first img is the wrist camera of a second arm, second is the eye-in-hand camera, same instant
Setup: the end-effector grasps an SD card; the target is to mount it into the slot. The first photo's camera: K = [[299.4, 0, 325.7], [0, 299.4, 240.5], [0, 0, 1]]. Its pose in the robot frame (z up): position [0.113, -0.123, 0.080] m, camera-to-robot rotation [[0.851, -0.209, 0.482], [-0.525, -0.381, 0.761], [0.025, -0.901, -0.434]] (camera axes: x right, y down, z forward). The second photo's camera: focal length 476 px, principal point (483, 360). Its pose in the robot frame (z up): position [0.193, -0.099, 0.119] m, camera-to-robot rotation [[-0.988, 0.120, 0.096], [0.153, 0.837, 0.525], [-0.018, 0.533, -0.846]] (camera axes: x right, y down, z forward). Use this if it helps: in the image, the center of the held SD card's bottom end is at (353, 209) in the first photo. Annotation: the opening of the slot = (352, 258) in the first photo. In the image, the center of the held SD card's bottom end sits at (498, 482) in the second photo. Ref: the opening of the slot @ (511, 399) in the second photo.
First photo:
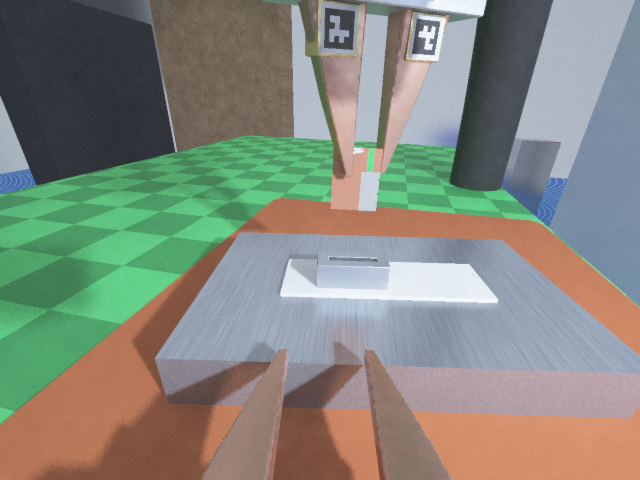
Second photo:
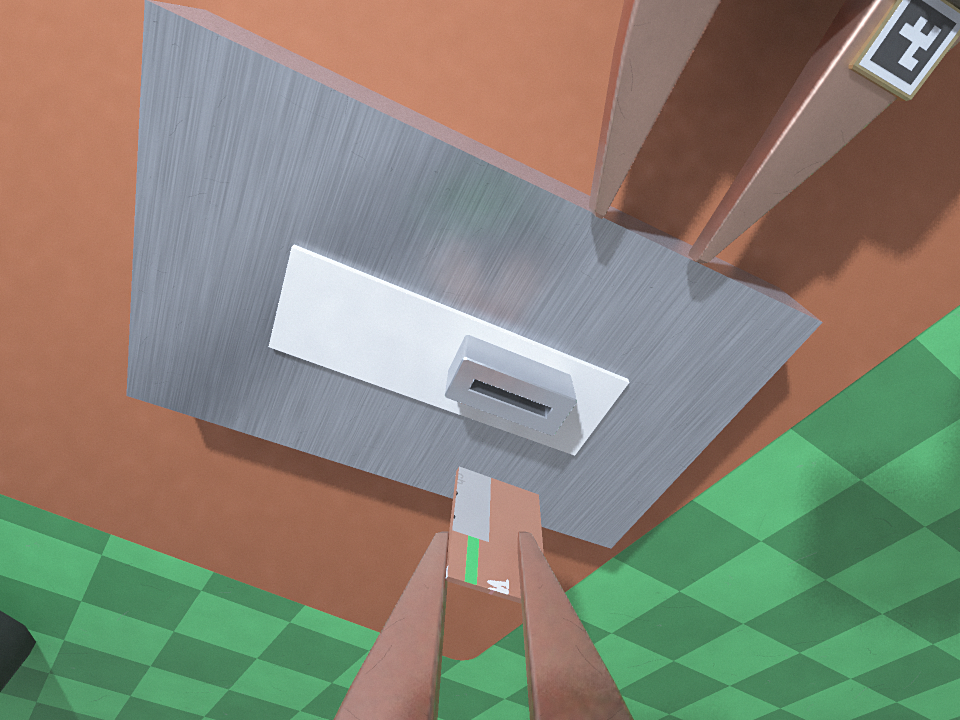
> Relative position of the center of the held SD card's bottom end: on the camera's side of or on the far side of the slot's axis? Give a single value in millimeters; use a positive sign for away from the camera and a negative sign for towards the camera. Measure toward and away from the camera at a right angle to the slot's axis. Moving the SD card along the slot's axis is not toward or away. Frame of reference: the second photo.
+10.4

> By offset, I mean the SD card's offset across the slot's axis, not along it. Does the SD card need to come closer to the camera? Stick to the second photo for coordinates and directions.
Yes.

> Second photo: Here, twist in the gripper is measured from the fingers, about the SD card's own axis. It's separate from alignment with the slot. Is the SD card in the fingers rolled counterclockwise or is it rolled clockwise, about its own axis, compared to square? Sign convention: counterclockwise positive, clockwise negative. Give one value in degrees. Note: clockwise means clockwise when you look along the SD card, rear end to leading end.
-25

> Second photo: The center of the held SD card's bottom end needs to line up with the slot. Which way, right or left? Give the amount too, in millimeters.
4.4 mm right

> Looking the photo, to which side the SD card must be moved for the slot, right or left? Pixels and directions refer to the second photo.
Right
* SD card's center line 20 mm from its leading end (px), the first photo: (356, 172)
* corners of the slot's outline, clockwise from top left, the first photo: (328, 256), (376, 257), (377, 261), (328, 260)
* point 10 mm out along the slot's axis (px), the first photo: (354, 242)
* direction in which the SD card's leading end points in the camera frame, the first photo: [-0.04, 0.90, 0.43]
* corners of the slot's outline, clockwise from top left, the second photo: (474, 379), (551, 408), (545, 417), (469, 389)
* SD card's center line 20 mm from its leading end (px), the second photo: (497, 545)
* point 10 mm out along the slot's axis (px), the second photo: (512, 420)
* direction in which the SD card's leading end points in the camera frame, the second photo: [0.04, -0.53, 0.84]
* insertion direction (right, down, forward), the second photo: [0.02, -0.53, 0.85]
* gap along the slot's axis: 23.8 mm
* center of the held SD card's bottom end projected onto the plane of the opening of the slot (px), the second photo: (497, 426)
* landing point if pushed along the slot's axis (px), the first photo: (350, 249)

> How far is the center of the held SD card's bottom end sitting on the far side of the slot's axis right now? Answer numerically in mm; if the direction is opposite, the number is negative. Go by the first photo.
+11.2

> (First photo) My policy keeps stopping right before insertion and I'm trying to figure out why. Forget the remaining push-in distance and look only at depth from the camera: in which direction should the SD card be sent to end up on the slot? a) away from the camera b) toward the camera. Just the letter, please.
b
